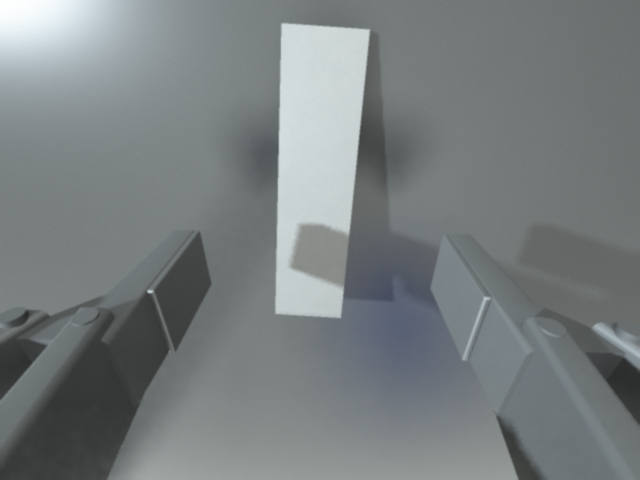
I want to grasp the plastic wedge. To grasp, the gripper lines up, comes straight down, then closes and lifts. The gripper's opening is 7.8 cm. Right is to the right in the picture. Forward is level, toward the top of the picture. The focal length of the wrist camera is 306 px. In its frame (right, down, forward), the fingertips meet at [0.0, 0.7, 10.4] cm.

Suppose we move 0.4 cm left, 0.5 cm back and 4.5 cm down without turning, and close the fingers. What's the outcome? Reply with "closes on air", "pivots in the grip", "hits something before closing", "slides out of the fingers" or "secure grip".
secure grip

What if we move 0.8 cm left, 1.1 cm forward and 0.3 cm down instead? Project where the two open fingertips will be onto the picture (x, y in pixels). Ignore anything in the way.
[180, 226] and [414, 229]

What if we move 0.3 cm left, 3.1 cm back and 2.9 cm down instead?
[233, 279] and [399, 282]

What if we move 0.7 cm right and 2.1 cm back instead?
[235, 304] and [444, 309]
